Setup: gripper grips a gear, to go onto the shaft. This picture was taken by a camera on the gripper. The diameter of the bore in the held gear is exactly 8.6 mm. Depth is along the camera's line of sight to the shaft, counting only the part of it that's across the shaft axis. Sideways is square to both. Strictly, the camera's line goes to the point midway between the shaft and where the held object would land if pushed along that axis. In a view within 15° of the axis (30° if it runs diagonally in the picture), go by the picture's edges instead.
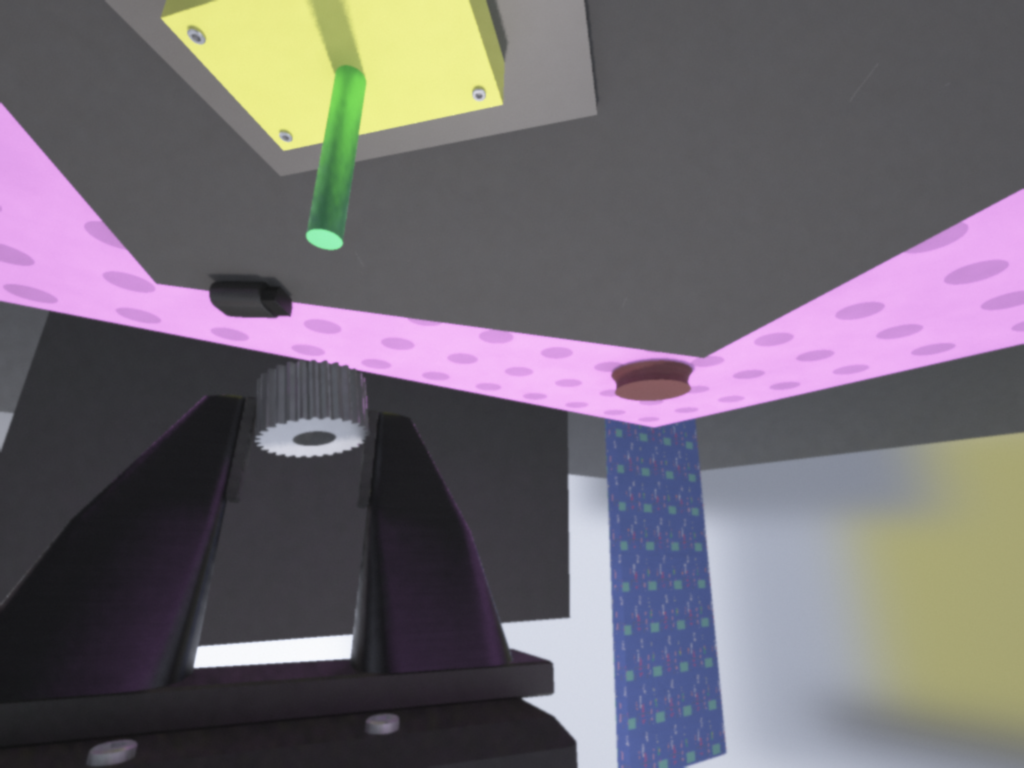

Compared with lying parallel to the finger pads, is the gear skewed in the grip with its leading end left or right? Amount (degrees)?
9 deg left
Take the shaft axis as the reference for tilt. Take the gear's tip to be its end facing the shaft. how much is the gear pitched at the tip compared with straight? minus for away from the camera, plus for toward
-12°
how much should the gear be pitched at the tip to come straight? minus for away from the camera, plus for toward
+12°
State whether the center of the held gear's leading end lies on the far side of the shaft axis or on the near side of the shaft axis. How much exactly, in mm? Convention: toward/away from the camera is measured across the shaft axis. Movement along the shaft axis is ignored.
0.1 mm to the far side
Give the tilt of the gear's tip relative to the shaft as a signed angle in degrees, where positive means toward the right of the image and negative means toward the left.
-8°
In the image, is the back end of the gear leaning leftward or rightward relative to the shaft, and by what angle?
Rightward, 8°
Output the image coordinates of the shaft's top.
(324, 239)
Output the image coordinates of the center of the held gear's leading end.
(313, 384)
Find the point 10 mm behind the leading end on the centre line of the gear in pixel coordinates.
(314, 425)
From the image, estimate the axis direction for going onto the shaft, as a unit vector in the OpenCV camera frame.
[0.02, -0.95, 0.30]
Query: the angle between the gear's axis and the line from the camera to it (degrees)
63
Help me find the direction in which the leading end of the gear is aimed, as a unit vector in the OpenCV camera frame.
[-0.19, -0.89, 0.42]
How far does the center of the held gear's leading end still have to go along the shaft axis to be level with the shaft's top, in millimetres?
36.8 mm
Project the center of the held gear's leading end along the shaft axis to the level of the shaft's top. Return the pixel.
(335, 242)
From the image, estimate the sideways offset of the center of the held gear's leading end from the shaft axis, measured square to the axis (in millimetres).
2.6
